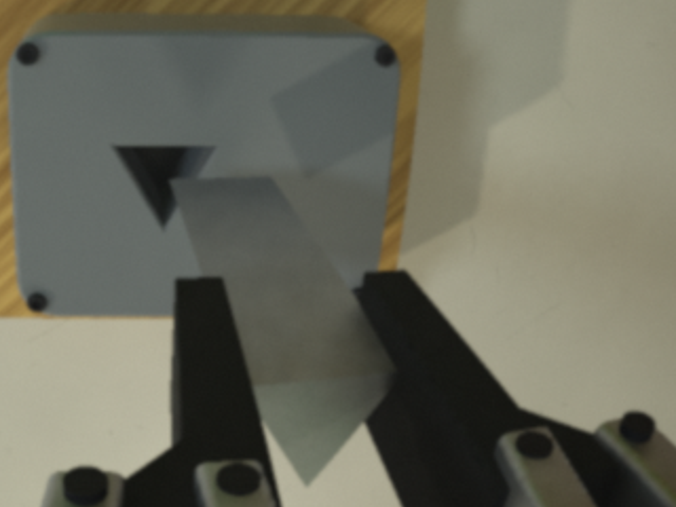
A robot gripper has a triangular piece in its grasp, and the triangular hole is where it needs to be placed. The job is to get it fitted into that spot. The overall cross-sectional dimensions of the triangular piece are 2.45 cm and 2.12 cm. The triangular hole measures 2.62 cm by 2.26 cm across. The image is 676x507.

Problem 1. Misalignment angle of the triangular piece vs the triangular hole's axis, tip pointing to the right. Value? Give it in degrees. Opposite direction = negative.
-3
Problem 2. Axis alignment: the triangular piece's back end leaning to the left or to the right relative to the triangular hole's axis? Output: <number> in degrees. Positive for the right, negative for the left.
3
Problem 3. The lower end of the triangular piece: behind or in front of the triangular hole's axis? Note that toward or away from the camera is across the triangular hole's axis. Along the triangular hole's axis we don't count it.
Behind
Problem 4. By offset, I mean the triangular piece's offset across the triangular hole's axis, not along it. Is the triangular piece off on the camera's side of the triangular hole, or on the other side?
the other side
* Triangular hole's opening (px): (166, 174)
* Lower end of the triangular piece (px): (219, 205)
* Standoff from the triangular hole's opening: 0.0165 m
